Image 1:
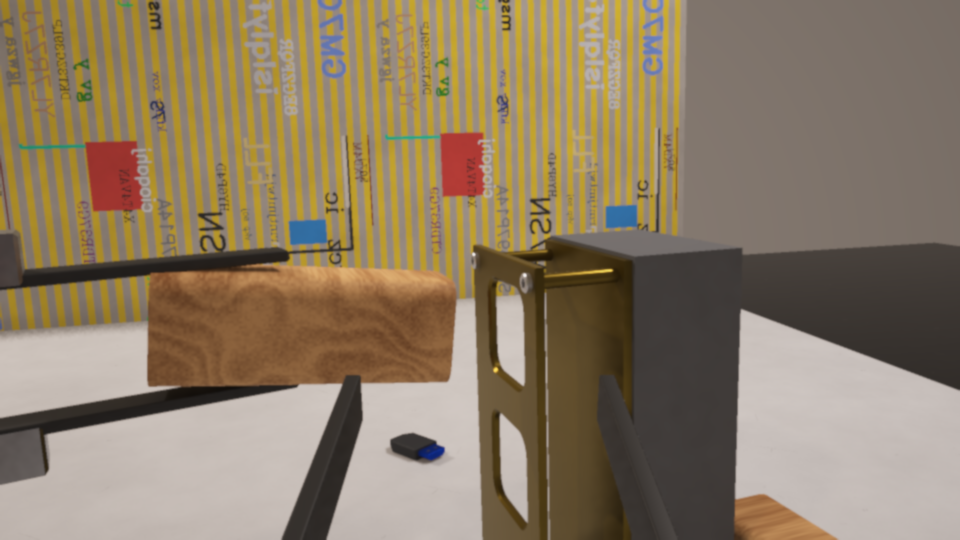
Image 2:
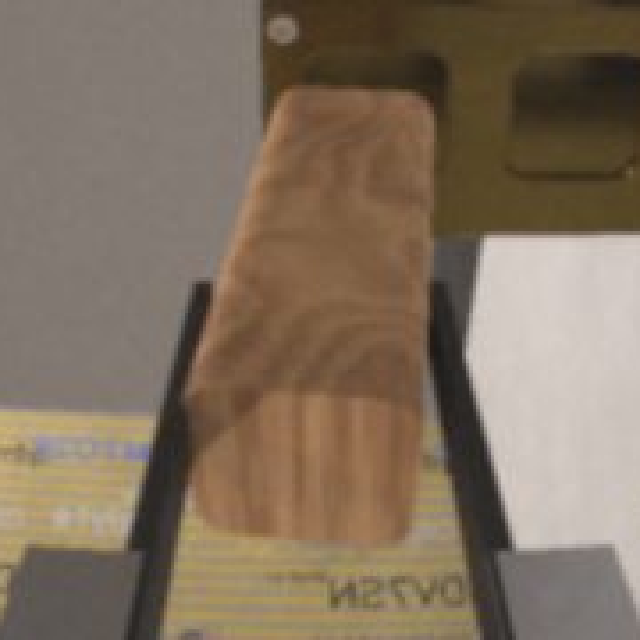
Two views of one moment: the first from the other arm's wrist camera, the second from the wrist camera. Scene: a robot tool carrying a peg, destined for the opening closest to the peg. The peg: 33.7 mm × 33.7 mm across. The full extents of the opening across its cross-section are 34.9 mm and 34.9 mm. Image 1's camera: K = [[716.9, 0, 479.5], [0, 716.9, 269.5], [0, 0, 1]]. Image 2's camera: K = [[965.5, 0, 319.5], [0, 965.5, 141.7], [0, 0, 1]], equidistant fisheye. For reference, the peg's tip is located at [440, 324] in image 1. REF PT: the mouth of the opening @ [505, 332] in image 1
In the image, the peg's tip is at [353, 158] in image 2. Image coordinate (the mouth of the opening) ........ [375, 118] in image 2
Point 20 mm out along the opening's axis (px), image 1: [450, 338]
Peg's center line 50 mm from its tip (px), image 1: [288, 322]
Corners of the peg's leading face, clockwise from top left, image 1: [432, 268], [457, 283], [450, 387], [425, 359]
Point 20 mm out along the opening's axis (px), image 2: [379, 161]
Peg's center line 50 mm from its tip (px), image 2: [329, 305]
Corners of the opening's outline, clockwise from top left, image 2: [302, 52], [451, 53], [442, 179], [303, 180]
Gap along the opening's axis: 2.42 cm
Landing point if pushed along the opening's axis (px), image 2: [350, 106]
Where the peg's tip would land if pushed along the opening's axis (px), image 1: [507, 317]

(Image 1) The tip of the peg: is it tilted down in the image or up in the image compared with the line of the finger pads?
Down

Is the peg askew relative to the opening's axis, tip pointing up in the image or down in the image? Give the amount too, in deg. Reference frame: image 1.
Down, 6°

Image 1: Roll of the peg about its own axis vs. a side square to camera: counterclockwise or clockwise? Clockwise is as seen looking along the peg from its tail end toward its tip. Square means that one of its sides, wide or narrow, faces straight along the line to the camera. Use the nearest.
Clockwise

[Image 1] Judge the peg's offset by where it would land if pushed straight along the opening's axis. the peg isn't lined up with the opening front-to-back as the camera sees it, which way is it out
forward, toward the camera

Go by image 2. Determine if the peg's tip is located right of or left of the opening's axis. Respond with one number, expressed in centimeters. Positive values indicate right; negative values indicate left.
-0.58

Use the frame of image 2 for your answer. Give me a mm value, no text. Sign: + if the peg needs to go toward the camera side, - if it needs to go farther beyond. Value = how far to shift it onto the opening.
-3.9

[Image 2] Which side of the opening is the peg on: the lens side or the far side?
the lens side
